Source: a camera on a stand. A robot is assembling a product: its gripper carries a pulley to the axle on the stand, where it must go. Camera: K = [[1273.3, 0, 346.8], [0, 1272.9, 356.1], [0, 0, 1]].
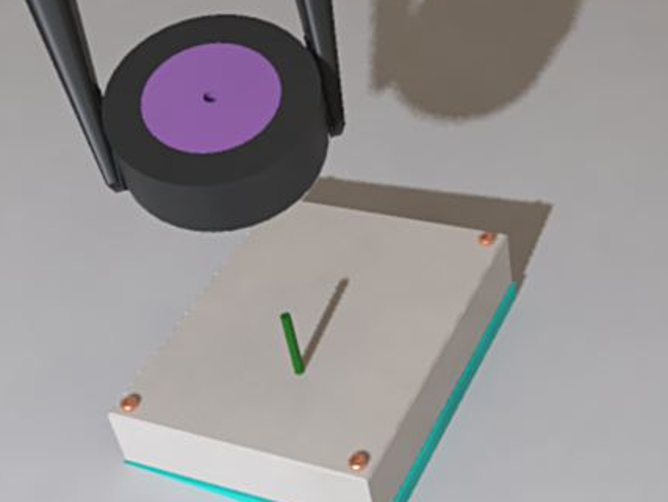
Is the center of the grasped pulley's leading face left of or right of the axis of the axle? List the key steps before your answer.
Leading end at [224, 147], axle at [285, 315]
Gap along the axis ≈ 61.3 mm
Pushed straight on, it lands at [268, 307]
Its miss has a component of 14.3 px left
Scale that way ≈ 3.2 px/mm
Offset = 14.3 / 3.2 = 4.5 mm
Final answer: left
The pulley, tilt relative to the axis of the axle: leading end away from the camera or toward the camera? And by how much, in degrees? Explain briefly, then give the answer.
If it were straight, the pulley would be seen about 57° from end-on
It's seen about 40° from end-on
Its tail end leans 57 - 40 = 17° toward the camera, so its leading end points away from the camera
Final answer: 17° away
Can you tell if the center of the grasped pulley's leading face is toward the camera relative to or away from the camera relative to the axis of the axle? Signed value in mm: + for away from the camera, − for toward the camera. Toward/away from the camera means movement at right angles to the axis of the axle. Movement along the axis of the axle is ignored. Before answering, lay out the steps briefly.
Leading end at [224, 147], axle at [285, 315]
Gap along the axis ≈ 61.3 mm
Pushed straight on, it lands at [268, 307]
Its miss has a component of 12.1 px away from the camera
Scale that way ≈ 2.07 px/mm
Offset = 12.1 / 2.07 = 5.8 mm
Final answer: 5.8
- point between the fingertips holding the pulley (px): [228, 161]
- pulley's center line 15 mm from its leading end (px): [215, 112]
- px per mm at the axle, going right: 3.2
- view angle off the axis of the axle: 49°
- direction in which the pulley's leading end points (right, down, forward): [0.09, 0.48, 0.87]
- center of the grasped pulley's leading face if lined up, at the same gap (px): [243, 154]
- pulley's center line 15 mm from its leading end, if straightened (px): [212, 101]
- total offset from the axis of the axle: 7.3 mm
